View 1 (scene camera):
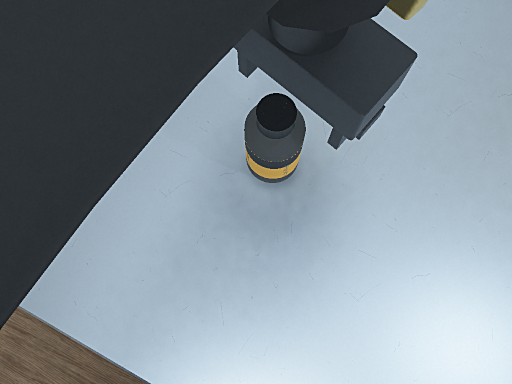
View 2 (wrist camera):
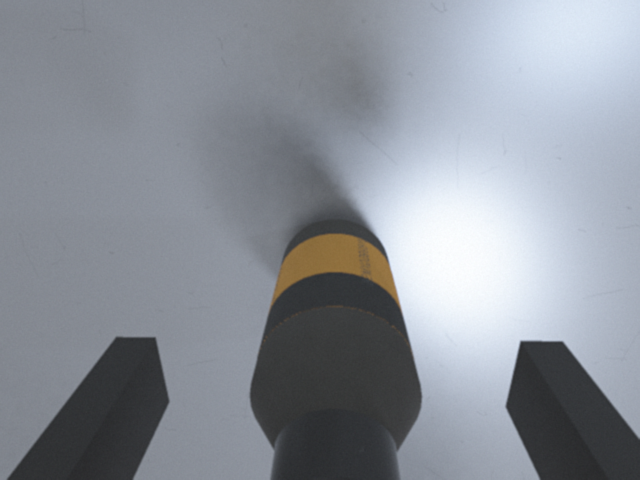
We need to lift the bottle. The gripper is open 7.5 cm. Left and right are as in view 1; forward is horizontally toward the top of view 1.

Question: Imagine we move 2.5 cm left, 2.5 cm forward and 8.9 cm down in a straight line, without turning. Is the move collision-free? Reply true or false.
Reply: false
